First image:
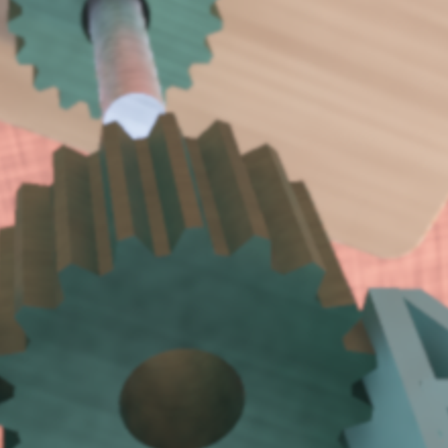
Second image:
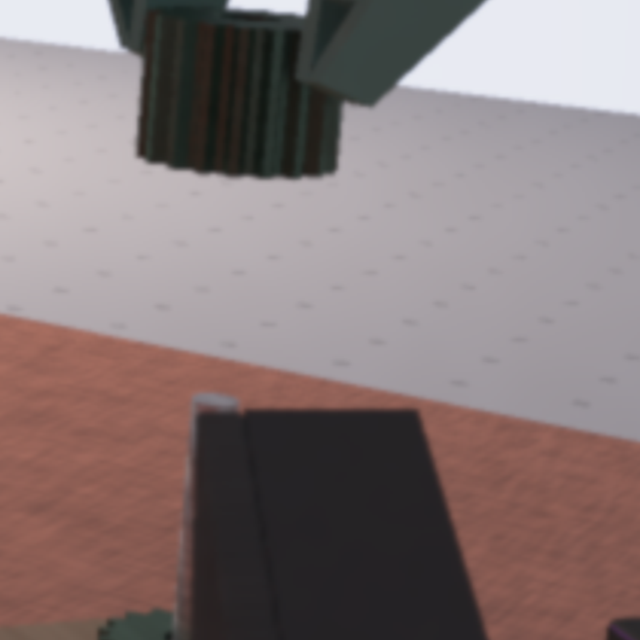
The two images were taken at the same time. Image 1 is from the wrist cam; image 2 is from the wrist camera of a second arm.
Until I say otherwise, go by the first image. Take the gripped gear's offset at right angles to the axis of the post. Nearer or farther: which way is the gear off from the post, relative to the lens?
Nearer
